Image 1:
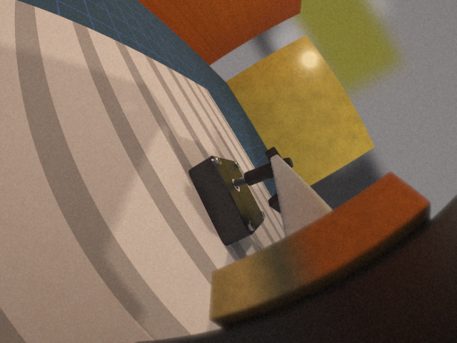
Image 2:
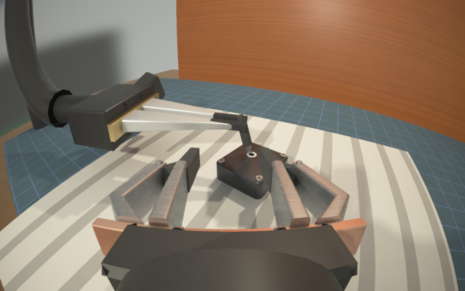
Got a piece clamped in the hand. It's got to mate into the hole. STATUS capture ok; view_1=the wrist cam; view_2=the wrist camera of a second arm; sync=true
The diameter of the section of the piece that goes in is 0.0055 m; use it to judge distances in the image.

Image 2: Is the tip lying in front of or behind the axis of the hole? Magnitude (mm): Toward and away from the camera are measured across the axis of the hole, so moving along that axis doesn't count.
2.6 mm behind
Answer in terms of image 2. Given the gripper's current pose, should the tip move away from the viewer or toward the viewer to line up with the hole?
Toward
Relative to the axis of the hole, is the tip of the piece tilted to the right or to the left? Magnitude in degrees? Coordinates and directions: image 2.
15 deg right
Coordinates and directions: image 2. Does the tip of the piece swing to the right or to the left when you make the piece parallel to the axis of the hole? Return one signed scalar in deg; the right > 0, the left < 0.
-15
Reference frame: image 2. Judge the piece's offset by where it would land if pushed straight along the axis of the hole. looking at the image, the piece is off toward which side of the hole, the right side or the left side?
the left side
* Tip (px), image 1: (234, 183)
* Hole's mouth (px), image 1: (236, 185)
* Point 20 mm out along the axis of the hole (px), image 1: (259, 172)
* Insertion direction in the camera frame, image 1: [-0.83, 0.49, 0.27]
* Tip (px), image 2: (249, 152)
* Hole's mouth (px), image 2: (251, 154)
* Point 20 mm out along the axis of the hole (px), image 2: (252, 138)
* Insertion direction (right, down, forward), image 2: [-0.01, 0.87, 0.50]
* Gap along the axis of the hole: 0.7 mm
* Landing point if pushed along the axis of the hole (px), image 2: (249, 153)
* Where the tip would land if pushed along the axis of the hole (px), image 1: (234, 184)
